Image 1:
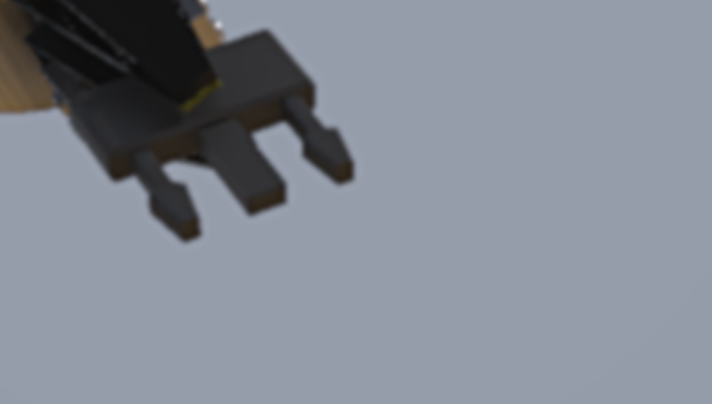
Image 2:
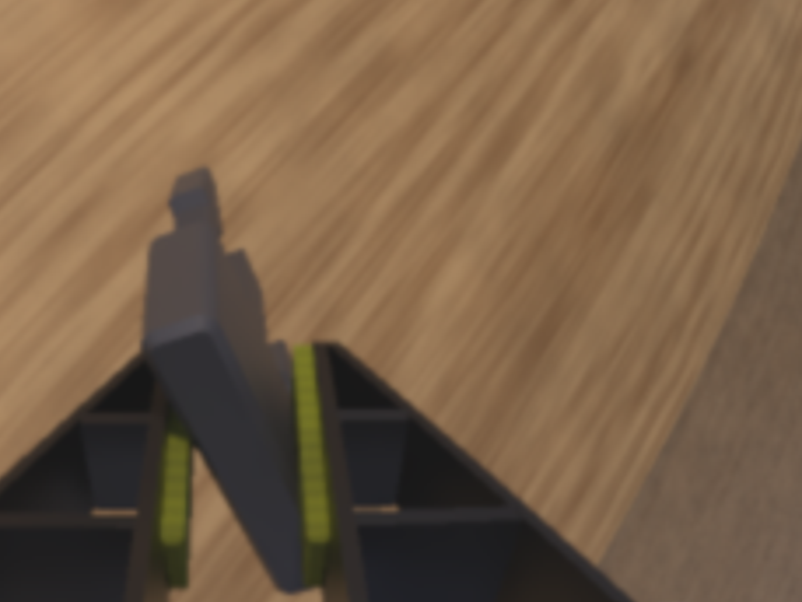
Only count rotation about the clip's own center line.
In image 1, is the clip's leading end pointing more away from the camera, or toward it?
toward

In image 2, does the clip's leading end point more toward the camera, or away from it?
away

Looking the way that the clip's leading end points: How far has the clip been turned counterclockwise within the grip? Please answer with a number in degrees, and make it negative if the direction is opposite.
20
